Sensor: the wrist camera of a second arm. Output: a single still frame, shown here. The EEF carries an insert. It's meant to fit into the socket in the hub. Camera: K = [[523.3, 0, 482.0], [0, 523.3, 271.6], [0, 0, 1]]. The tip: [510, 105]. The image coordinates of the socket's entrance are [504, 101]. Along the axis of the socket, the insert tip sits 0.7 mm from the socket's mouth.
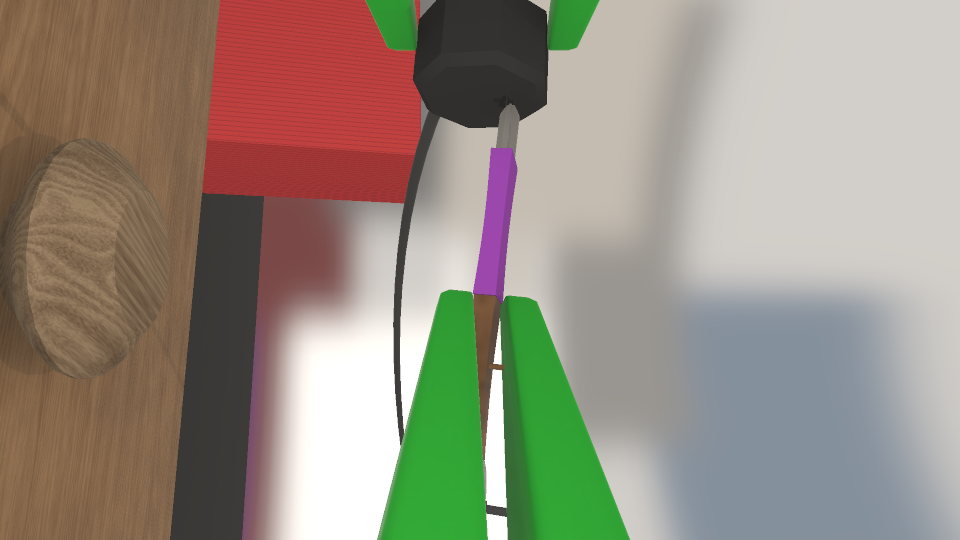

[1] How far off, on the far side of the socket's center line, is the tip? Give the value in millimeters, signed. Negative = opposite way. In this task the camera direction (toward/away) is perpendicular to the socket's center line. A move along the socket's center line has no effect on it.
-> 0.4

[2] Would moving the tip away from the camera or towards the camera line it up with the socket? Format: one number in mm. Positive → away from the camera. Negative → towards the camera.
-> -0.4

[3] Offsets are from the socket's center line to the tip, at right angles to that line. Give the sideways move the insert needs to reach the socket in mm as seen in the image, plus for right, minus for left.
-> -1.5 mm

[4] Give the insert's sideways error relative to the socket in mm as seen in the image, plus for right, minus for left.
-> +1.5 mm

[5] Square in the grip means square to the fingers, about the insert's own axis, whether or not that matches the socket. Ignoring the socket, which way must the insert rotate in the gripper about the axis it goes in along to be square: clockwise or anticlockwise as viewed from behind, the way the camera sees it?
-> clockwise

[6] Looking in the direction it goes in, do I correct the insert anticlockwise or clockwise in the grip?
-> clockwise

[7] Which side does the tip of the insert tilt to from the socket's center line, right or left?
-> Right

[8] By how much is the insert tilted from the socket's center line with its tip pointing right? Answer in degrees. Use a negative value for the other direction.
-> 3

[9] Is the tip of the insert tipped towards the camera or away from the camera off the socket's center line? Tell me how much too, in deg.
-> Away, 1°

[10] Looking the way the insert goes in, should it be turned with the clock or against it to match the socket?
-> With it
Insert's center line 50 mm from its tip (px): [484, 334]
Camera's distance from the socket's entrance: 11.9 cm
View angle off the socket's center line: 59°
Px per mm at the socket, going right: 4.6
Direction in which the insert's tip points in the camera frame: [0.12, -0.96, 0.24]
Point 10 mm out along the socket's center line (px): [501, 144]
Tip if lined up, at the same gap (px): [504, 104]
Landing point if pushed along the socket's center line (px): [511, 103]
